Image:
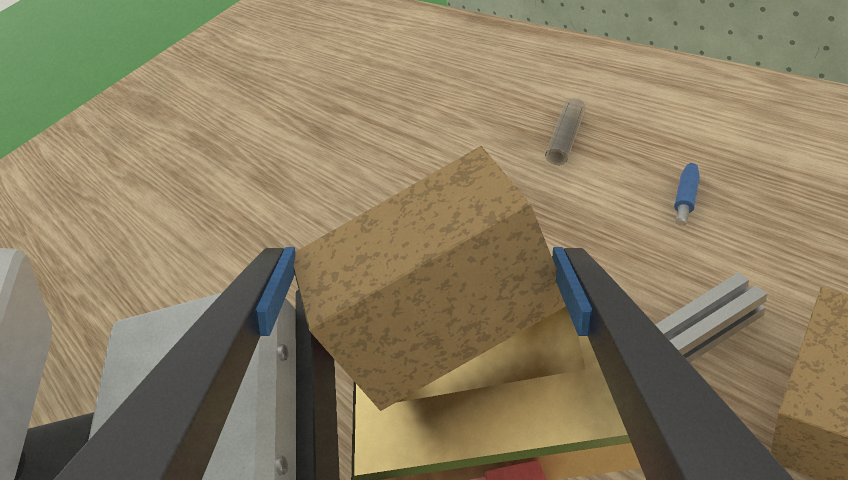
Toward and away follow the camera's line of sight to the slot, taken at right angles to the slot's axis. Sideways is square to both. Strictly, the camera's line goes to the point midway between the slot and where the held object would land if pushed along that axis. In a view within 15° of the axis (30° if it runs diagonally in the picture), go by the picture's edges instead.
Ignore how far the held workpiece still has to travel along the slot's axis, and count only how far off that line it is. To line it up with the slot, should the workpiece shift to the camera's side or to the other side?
the camera's side

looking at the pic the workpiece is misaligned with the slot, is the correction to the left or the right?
to the right

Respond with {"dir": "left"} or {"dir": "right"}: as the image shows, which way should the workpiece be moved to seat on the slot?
{"dir": "right"}

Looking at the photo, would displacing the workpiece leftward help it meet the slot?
No

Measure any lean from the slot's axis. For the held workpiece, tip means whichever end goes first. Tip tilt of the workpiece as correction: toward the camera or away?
As correction, the tip should be tilted 10° away from the camera.

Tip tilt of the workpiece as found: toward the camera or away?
As found, the tip is tilted 10° toward the camera.

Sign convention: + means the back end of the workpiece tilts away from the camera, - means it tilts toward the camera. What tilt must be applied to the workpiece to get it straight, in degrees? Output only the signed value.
-10

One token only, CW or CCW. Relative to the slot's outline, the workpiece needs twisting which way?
CW

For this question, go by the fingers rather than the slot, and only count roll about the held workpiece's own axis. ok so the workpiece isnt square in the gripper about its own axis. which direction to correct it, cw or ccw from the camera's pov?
cw

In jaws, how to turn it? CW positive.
+20°
